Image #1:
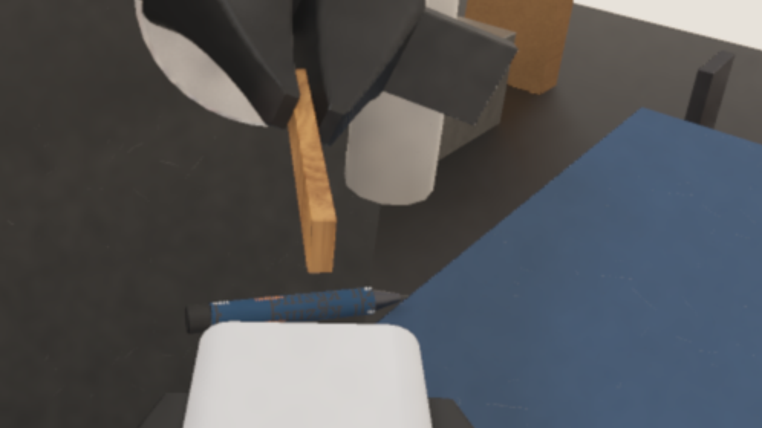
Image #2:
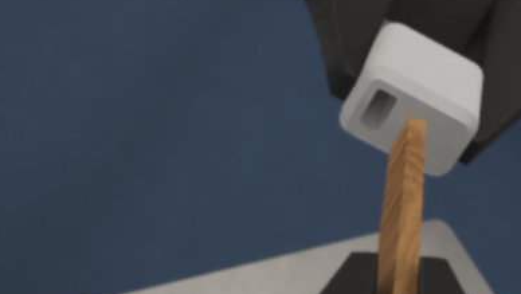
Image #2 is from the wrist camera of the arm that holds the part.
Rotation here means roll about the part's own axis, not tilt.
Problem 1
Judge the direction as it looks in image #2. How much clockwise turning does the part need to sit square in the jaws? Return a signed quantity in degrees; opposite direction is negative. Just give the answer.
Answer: -21
